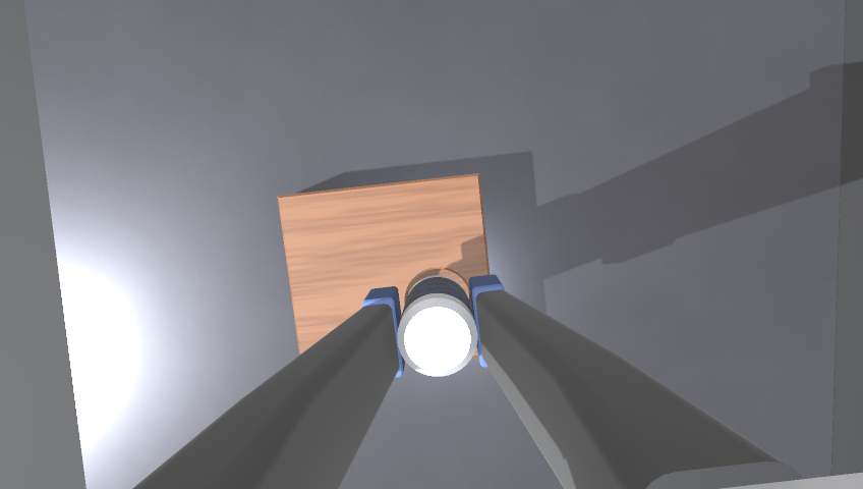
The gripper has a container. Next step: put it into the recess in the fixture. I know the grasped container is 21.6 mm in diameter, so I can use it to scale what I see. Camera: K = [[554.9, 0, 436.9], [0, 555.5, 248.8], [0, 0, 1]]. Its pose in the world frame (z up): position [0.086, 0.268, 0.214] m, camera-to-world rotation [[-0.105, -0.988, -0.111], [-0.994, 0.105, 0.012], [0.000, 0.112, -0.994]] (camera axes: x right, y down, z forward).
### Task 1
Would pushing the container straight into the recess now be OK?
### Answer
Yes. It's lined up and straight, so guide it straight in.
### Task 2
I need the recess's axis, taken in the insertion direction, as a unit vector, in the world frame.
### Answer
[0.00, 0.00, -1.00]
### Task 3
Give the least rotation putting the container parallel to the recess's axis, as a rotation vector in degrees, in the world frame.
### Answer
[0, 0, 0]
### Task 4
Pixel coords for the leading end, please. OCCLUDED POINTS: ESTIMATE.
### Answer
(437, 305)
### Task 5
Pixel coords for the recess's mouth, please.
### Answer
(438, 301)
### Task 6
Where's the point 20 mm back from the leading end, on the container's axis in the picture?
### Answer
(437, 319)
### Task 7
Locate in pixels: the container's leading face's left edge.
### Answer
(411, 305)
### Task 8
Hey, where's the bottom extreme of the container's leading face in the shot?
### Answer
(437, 330)
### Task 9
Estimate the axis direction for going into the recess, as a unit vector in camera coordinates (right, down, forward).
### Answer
[0.00, -0.11, 0.99]
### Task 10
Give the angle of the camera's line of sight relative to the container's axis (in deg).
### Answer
12
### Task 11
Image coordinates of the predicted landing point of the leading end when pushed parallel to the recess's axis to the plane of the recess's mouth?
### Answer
(437, 301)
